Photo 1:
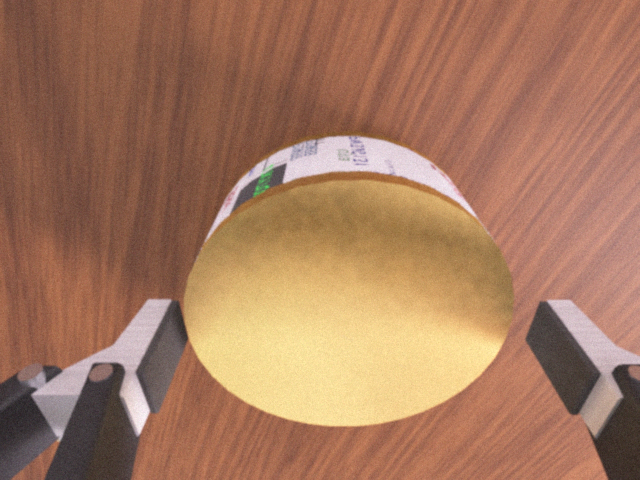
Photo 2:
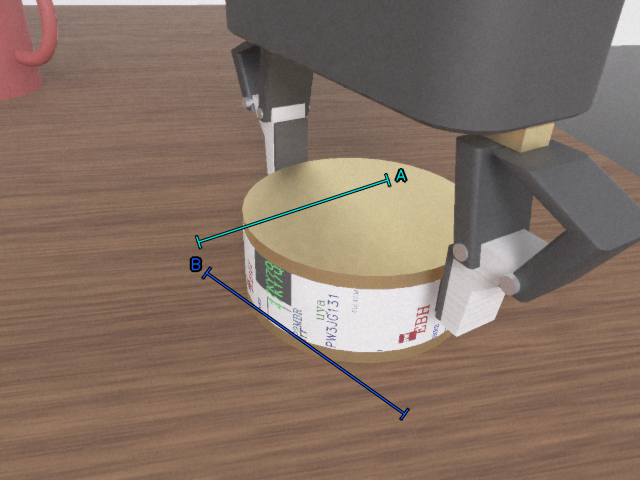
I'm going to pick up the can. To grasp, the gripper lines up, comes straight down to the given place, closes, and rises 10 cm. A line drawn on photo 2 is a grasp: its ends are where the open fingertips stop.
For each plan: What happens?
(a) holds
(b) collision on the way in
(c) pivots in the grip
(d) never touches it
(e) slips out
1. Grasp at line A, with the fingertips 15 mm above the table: e
